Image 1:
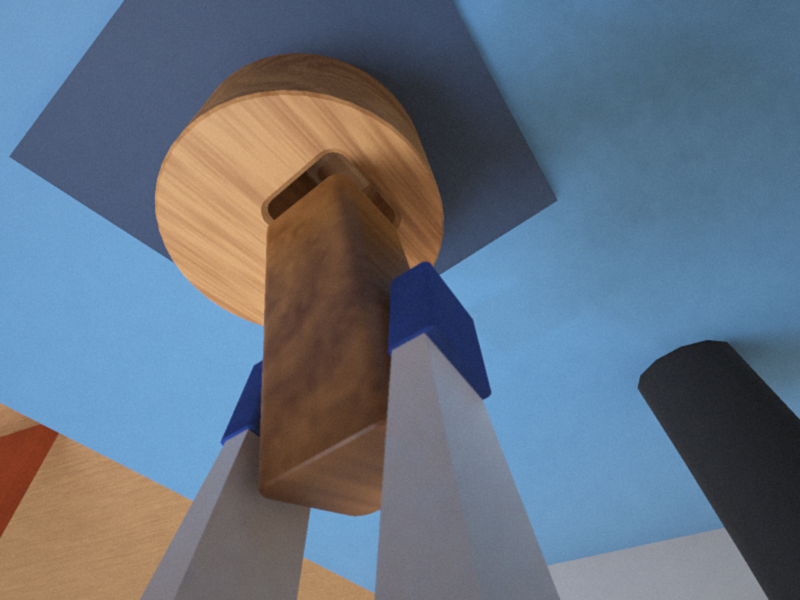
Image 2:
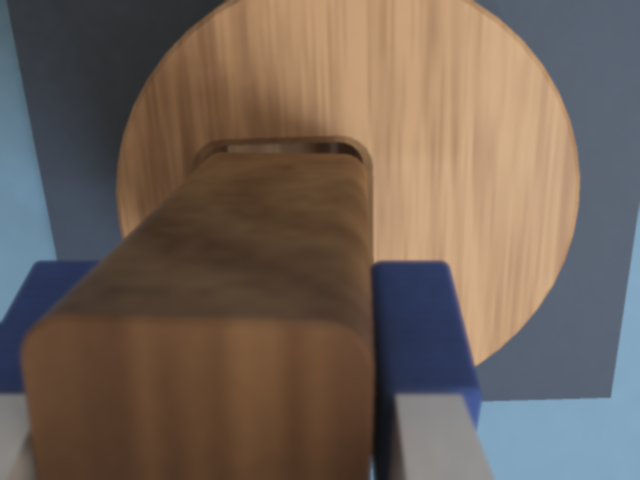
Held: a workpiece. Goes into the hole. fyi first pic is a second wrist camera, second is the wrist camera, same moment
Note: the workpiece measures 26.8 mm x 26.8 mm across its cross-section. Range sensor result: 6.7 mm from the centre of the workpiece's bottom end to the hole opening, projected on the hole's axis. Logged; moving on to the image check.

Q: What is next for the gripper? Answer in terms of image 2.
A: Tilt the workpiece's tail end 4° to the right and 5° further from the camera, pivoting on its tip. Move the workpiece 0.10 cm further from the camera. Then guide it straight in.

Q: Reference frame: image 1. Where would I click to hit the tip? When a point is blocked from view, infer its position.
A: (334, 232)

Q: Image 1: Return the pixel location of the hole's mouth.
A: (333, 216)

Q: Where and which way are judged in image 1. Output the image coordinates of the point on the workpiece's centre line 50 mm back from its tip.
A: (360, 391)

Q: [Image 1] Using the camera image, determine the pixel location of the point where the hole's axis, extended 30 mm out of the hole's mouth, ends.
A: (331, 286)

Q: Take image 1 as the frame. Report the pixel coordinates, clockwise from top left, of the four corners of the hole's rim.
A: (260, 211), (335, 147), (401, 221), (331, 271)

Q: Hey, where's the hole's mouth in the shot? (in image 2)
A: (285, 223)

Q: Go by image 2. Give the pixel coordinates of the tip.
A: (284, 233)

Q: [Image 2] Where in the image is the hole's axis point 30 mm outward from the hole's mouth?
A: (275, 305)

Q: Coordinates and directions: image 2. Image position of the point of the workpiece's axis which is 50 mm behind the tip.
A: (233, 379)

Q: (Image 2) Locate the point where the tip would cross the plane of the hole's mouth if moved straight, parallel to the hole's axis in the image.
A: (286, 218)

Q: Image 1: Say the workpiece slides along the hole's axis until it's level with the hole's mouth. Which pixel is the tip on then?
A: (334, 219)

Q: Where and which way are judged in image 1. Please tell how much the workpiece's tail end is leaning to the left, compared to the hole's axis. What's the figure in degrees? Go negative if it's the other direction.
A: -6
